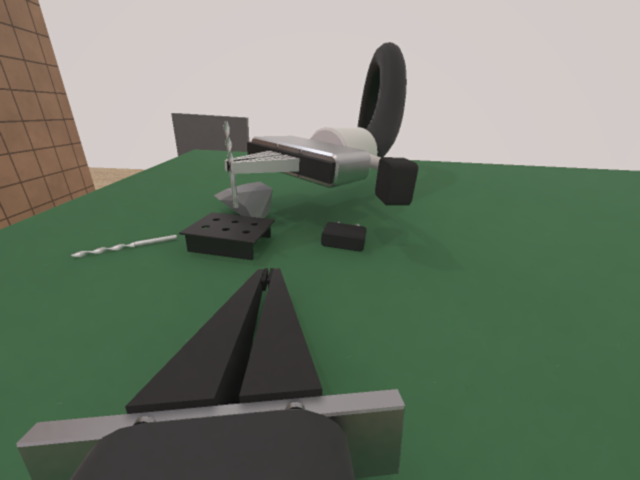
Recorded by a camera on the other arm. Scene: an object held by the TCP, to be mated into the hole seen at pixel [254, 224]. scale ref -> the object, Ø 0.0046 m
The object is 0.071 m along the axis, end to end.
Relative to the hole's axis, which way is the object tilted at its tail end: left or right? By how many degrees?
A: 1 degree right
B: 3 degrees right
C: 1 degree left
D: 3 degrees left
D
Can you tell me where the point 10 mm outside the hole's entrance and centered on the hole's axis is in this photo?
(253, 213)
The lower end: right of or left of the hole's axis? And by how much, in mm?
Left, 14.5 mm
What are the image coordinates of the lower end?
(236, 207)
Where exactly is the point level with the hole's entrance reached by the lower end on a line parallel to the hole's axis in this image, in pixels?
(237, 219)
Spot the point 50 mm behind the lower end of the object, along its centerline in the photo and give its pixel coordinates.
(229, 149)
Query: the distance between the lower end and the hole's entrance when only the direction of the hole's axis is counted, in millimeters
11.0 mm
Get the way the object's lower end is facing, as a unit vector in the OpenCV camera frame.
[0.00, 0.92, 0.39]
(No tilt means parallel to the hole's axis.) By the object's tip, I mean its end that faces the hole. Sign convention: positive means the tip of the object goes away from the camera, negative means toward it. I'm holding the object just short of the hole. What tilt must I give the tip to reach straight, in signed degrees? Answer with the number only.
3
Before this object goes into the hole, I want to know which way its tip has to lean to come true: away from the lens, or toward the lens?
Away from the lens
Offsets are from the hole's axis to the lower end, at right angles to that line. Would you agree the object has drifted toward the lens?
No
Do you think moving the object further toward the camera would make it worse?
No
